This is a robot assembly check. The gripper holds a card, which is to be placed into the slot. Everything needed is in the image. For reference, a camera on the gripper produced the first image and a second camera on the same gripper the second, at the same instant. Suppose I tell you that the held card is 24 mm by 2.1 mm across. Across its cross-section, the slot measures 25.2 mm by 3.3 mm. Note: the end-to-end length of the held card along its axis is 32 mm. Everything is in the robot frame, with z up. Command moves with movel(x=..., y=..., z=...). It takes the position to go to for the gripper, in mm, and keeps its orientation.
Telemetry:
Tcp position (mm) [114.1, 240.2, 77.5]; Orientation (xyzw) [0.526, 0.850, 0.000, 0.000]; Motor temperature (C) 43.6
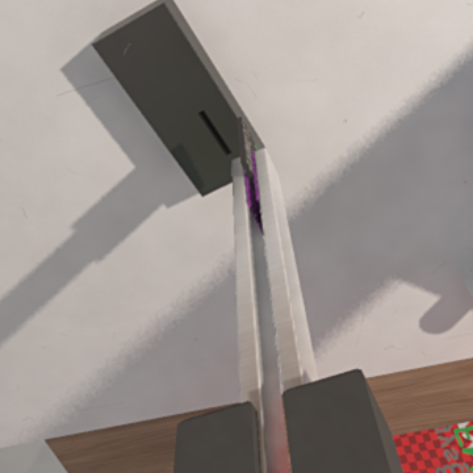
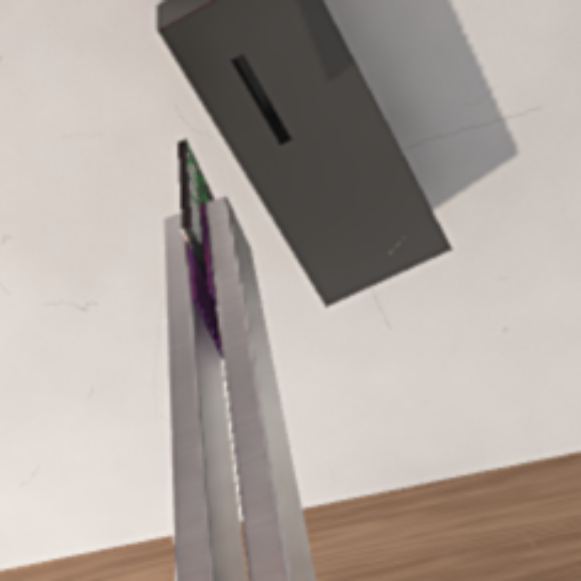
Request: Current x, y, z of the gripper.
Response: [114.1, 240.2, 77.5]
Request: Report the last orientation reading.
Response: [0.526, 0.850, 0.000, 0.000]
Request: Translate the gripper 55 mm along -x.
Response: movel(x=59.1, y=240.2, z=77.5)
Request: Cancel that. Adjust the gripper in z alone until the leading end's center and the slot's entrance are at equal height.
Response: movel(x=114.1, y=240.2, z=54.6)
